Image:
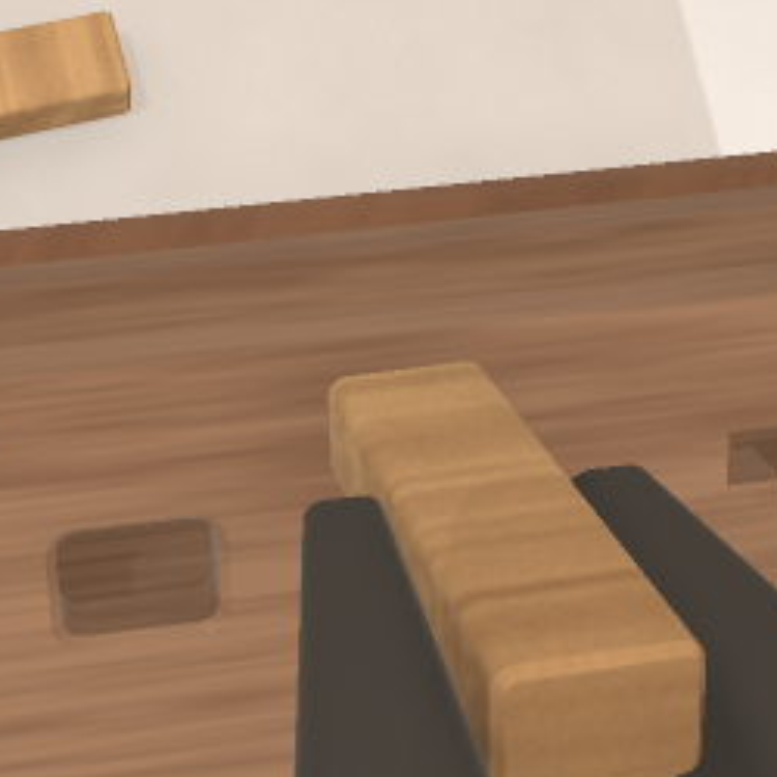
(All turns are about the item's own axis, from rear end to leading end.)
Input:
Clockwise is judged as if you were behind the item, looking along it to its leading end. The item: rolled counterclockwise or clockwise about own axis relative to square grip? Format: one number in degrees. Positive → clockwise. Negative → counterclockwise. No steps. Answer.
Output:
0
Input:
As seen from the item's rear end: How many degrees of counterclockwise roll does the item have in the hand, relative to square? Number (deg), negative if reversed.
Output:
0
